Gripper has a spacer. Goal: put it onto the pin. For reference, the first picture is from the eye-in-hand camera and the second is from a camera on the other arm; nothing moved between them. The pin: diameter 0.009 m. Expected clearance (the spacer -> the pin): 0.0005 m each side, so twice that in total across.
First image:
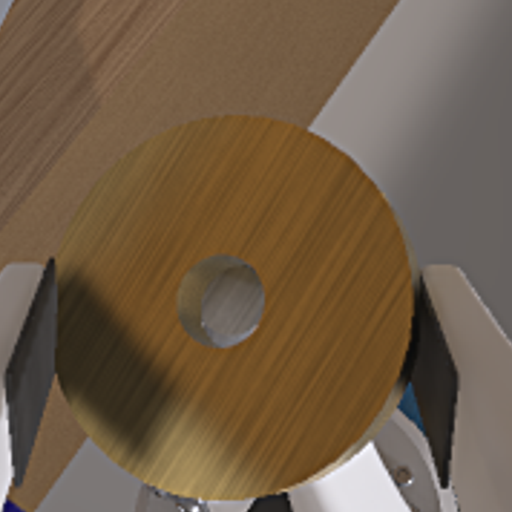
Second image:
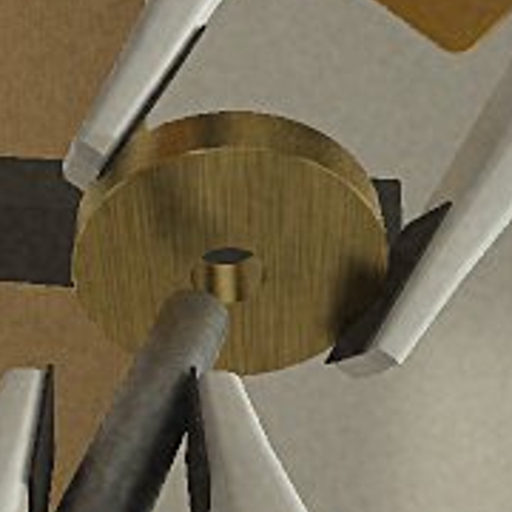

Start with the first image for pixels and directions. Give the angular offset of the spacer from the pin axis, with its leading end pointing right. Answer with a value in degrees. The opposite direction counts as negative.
19
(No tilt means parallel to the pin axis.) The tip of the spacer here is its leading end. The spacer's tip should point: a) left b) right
a
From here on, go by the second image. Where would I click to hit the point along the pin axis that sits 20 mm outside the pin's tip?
(232, 238)
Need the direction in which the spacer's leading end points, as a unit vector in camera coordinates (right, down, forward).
[-0.04, 0.71, -0.70]
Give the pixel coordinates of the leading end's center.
(228, 275)
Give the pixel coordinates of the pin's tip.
(195, 317)
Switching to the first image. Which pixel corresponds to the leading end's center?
(241, 308)
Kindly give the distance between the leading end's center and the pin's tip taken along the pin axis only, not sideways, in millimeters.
8.6 mm
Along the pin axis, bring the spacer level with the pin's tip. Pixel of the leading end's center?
(241, 316)
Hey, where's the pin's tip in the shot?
(232, 298)
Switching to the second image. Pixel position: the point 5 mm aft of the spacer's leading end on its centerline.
(227, 250)
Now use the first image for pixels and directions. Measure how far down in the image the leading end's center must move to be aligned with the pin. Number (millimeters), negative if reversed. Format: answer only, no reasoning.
-2.2
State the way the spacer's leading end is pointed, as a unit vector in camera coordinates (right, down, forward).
[0.31, 0.20, 0.93]
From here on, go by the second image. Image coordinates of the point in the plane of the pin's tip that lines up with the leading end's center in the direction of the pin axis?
(211, 312)
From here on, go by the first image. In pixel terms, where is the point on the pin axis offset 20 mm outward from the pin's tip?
(232, 275)
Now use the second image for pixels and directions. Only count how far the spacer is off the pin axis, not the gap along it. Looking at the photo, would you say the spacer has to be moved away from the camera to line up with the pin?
Yes
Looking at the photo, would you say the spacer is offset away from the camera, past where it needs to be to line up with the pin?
No
